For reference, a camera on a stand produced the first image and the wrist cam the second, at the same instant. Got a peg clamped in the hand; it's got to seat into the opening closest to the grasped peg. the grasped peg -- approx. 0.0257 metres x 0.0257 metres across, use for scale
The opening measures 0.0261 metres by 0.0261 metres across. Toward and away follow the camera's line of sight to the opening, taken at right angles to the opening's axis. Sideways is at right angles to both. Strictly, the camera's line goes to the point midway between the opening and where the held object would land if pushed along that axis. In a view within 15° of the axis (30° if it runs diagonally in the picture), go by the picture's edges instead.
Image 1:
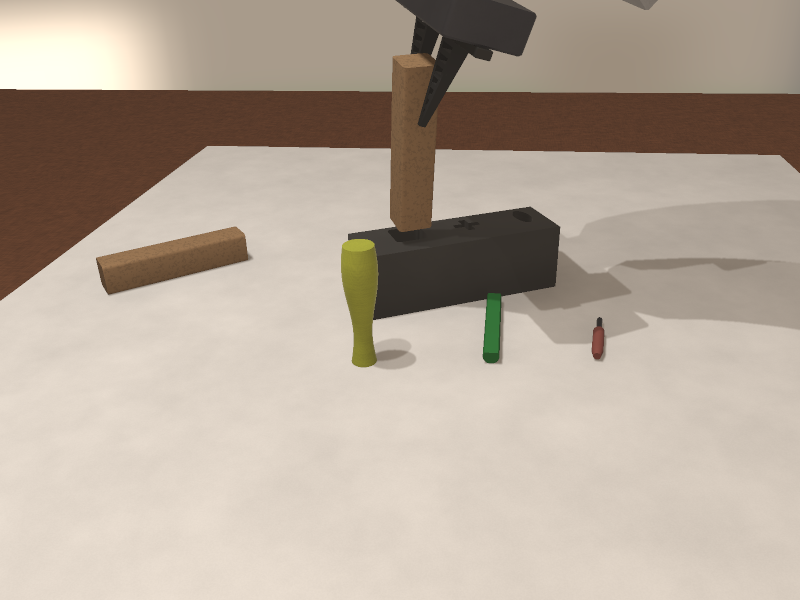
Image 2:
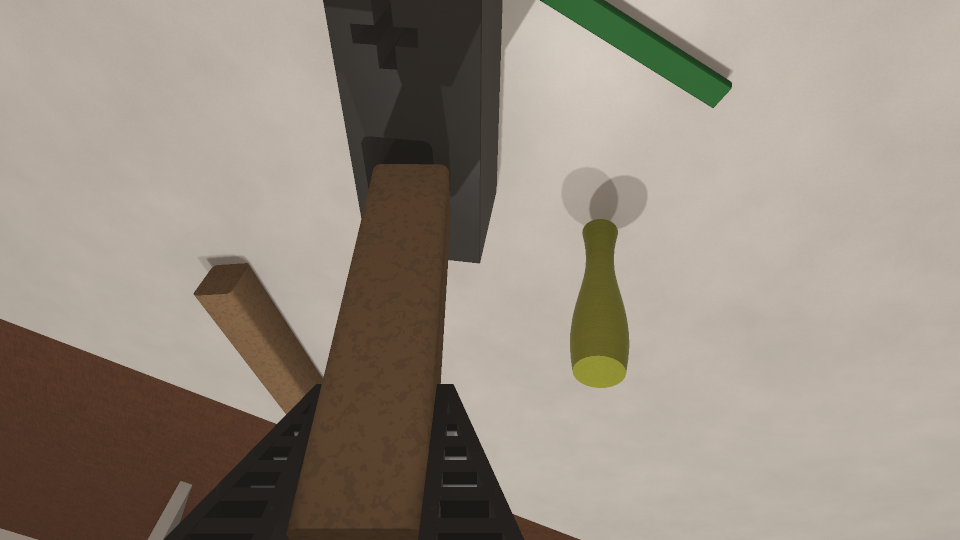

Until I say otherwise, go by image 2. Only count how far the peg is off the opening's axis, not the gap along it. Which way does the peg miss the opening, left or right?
right

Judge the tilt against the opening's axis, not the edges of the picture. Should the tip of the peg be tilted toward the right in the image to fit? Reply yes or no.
yes
